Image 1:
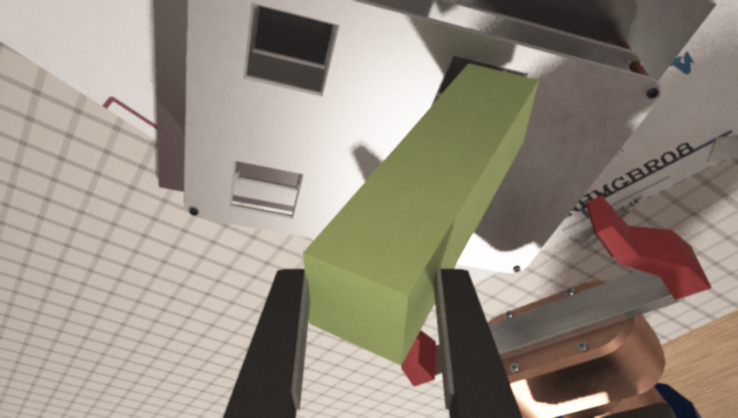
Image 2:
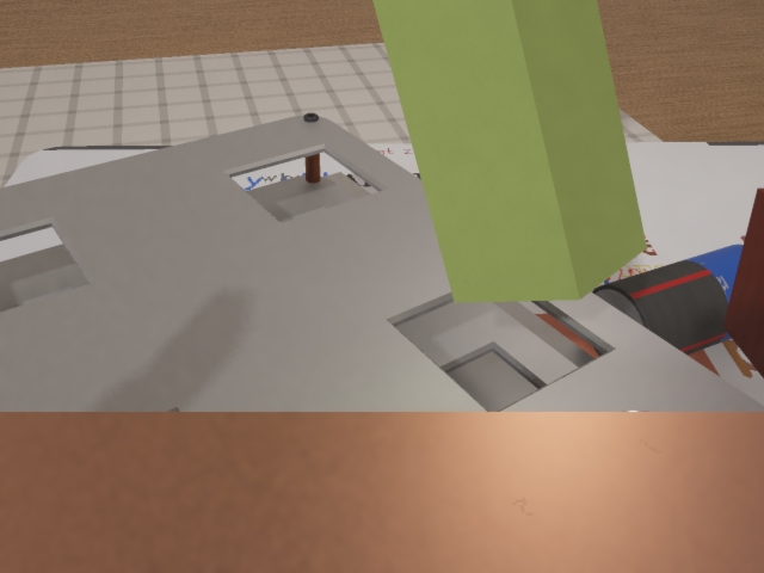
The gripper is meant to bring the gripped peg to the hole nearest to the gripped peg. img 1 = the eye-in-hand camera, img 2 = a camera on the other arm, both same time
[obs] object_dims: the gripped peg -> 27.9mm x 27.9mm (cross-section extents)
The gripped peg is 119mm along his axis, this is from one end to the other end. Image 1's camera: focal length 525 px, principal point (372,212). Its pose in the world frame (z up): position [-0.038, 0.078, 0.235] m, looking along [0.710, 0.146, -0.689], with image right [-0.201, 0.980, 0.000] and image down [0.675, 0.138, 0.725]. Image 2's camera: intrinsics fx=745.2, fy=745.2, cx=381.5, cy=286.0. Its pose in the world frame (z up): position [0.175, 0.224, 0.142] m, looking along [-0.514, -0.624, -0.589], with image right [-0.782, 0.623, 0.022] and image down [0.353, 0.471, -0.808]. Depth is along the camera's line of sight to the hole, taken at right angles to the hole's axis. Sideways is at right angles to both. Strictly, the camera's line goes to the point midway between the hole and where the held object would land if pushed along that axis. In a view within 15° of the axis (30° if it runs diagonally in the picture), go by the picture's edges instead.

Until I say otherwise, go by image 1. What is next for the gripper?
Tilt the gripped peg's rear end 23° right and 16° away from the camera, pivoting on its leading end. Roll it 15° clockwise, as seen from its rear end. Move the gripped peg 8 mm left and 4 mm away from the camera. Then slide it straight in.

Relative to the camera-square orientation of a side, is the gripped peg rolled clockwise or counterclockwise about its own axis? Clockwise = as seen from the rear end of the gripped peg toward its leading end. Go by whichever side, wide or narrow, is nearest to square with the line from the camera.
counterclockwise

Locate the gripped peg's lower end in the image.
(496,103)

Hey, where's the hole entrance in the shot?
(474,97)

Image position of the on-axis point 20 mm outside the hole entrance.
(481,126)

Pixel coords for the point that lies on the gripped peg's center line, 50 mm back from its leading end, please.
(452,168)

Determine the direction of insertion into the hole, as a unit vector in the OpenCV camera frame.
[0.00, -0.72, 0.69]

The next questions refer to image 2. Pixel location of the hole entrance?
(498,333)

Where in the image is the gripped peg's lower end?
(550,275)

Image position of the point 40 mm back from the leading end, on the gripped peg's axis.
(502,73)

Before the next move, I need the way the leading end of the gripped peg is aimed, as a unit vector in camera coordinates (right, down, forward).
[0.27, 0.93, 0.23]

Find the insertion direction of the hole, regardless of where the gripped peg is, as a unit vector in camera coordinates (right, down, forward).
[-0.02, 0.81, 0.59]

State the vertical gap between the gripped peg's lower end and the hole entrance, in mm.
14 mm

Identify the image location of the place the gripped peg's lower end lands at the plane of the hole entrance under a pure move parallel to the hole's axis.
(540,330)

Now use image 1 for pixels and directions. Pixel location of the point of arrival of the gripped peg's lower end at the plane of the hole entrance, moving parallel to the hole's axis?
(491,84)
